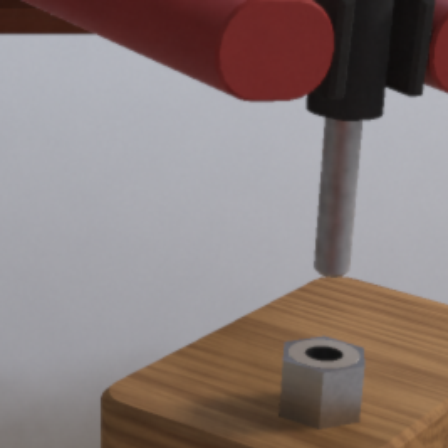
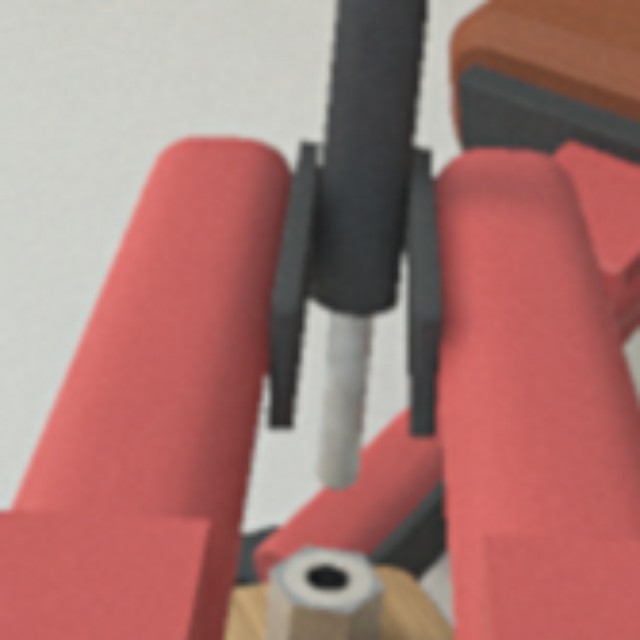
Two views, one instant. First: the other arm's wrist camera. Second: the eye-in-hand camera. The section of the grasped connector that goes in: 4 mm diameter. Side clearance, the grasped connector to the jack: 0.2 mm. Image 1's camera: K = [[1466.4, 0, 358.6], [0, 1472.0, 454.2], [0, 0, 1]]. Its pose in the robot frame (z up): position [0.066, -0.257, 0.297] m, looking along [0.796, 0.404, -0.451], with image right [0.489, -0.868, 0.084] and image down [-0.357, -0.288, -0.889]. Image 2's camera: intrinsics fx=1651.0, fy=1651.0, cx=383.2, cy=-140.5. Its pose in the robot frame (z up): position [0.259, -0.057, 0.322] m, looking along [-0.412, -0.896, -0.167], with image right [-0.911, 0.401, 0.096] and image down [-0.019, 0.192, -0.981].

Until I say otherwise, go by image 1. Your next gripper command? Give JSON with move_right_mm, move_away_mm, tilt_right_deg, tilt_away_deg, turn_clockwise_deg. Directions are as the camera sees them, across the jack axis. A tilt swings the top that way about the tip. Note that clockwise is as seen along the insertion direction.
{"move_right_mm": -0.1, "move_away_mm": -0.1, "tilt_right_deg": 0, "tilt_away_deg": 0, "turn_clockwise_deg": 0}
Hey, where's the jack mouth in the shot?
(324, 353)
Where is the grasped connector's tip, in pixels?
(331, 273)
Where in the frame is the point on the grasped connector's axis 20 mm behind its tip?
(346, 91)
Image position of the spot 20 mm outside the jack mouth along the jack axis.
(337, 181)
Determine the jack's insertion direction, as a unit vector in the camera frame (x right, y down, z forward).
[-0.08, 0.89, 0.45]
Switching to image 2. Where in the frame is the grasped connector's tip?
(336, 482)
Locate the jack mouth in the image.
(327, 578)
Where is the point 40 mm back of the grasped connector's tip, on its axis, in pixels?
(377, 59)
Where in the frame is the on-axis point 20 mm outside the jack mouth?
(347, 376)
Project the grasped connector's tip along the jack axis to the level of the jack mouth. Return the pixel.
(326, 578)
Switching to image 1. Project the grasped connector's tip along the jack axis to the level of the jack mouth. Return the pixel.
(324, 353)
